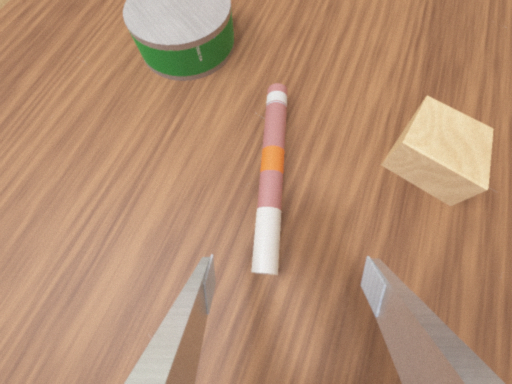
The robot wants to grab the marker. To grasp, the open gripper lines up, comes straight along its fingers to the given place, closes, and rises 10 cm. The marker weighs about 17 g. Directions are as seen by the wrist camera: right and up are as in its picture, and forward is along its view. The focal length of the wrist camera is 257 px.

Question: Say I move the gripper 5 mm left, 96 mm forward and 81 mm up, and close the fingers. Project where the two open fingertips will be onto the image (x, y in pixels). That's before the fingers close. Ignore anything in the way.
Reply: (229, 120) and (302, 119)

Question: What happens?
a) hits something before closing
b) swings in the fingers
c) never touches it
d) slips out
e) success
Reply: e
